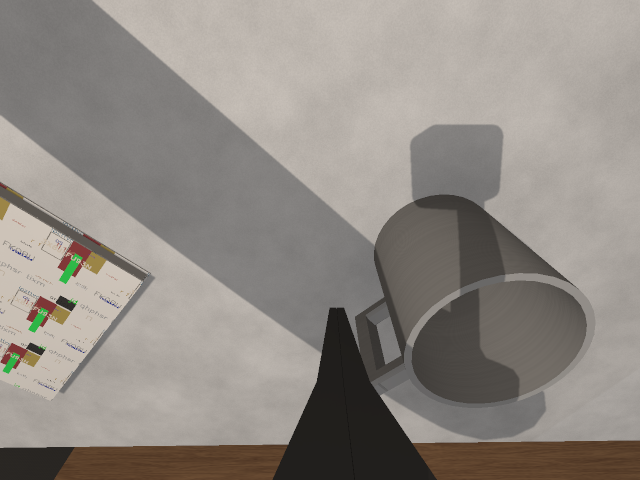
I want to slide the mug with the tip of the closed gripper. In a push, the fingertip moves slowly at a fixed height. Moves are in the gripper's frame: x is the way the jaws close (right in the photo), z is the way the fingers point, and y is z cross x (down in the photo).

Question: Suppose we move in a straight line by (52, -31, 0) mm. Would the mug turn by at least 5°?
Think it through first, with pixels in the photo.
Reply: The push goes from (336, 314) to (441, 267).
In the photo, it goes mostly right.
The center of mass is at (445, 287). Projected to the push's height, it's at (458, 310).
The push's line passes above the center of mass.
Pushing right, above the center of mass, turns it clockwise.
Answer: Yes.
